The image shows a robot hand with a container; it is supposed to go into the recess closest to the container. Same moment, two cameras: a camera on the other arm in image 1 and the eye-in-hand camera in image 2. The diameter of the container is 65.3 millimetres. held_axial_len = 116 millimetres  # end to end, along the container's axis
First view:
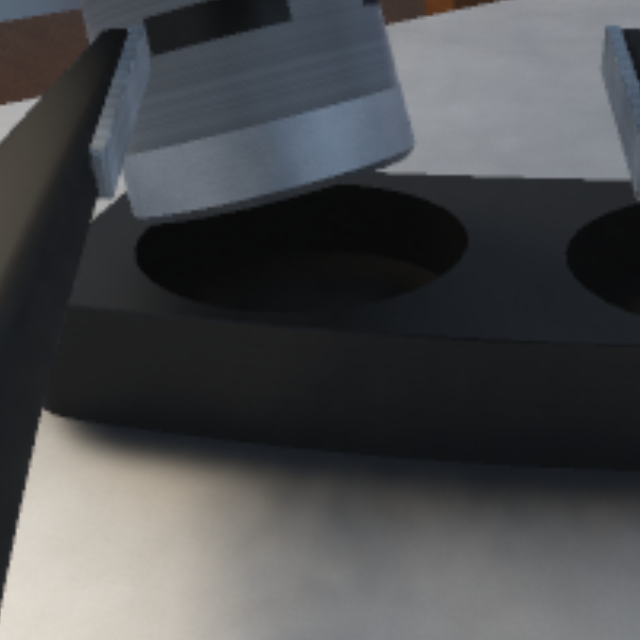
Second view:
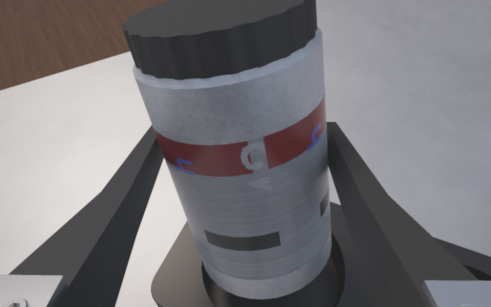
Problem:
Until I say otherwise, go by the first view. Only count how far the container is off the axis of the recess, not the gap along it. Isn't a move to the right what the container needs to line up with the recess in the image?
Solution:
Yes
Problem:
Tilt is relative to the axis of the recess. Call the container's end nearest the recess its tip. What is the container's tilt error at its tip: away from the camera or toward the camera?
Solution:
The tip is off by 15° toward the camera.
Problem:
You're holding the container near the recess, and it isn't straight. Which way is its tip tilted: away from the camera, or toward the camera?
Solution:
toward
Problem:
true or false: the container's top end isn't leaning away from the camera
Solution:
false
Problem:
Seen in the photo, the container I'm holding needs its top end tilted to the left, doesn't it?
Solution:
No
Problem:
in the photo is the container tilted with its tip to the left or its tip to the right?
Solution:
right
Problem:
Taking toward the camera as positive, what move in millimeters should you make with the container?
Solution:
4.7 mm
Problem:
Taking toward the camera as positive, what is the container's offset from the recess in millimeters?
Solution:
-4.7 mm
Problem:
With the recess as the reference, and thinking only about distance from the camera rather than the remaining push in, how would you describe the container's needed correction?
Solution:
Closer to the camera
